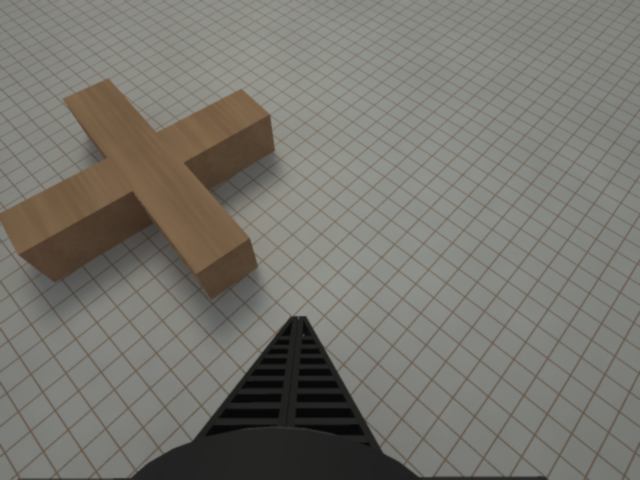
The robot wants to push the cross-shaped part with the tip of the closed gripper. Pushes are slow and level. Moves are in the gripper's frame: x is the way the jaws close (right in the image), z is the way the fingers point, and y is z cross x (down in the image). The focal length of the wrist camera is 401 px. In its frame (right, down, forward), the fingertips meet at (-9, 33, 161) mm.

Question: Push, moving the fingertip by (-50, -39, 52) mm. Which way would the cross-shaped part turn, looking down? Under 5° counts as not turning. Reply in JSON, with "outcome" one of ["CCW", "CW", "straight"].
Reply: {"outcome": "CCW"}

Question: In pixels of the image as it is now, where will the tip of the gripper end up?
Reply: (198, 194)

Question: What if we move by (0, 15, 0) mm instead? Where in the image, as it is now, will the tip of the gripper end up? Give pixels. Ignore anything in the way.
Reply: (299, 353)

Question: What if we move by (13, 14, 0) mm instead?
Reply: (330, 351)

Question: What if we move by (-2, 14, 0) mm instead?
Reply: (294, 350)

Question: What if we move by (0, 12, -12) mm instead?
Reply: (297, 365)
